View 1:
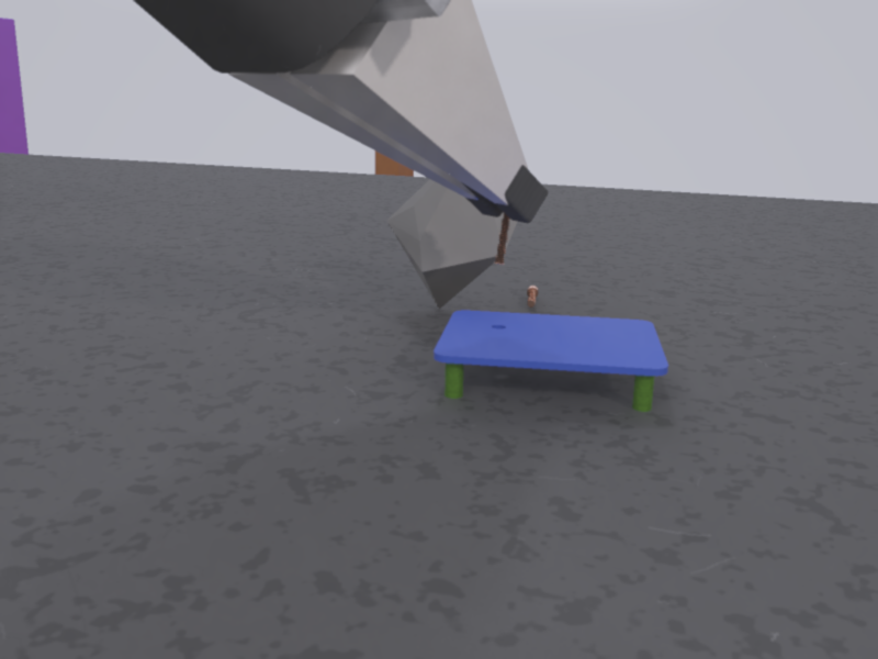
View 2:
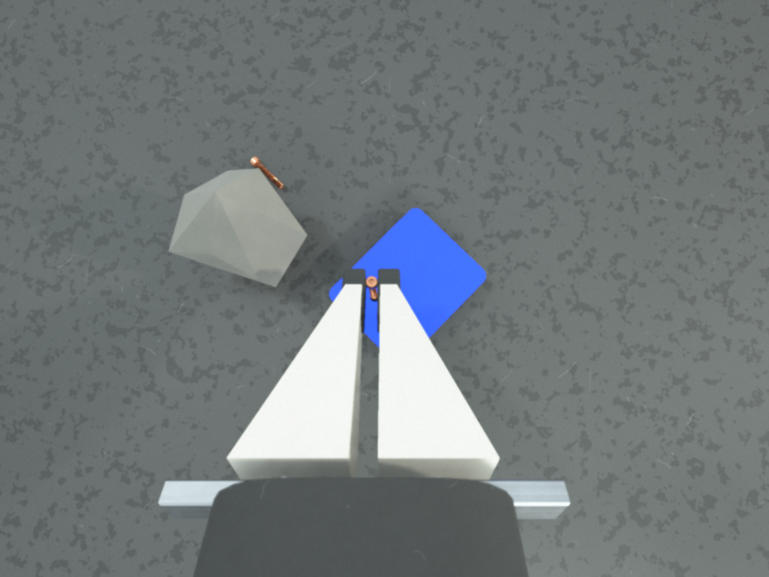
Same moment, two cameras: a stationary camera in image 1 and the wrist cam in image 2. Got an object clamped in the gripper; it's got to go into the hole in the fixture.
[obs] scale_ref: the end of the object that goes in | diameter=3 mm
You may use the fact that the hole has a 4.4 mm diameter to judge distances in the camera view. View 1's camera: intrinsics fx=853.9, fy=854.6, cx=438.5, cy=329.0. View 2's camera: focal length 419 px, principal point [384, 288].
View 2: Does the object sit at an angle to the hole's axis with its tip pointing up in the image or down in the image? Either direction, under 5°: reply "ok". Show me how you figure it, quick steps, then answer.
Tip at [373, 295]
20 mm back along its center line: [371, 282]
If it were straight, that would be at [372, 291]
The difference has a component of 8.6 px up in the image
At about 2.61 px/mm, that's 8.6 / 2.61 = 3.3 mm
Its tail end leans asin(3.3 / 20) = 9° that way, so its tip points down in the image
Answer: down
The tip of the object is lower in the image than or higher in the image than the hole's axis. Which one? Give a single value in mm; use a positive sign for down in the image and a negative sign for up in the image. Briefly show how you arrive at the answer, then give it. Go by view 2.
Tip at [373, 295], hole at [374, 297]
Gap along the axis ≈ 19.0 mm
Pushed straight in, it lands at [374, 299]
Its miss has a component of 1.8 px down in the image
Scale that way ≈ 2.11 px/mm
Offset = 1.8 / 2.11 = 0.9 mm
Answer: +0.9
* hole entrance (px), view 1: [498, 326]
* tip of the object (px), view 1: [499, 263]
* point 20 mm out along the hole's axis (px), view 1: [501, 260]
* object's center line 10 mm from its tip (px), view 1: [504, 229]
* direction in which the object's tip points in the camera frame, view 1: [-0.15, 0.98, 0.16]
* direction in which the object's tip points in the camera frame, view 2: [0.01, 0.26, 0.96]
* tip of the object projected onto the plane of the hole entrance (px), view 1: [496, 327]
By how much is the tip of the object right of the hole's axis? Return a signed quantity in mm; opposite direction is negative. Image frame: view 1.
-0.6
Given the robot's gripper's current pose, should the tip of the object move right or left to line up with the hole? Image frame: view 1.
right
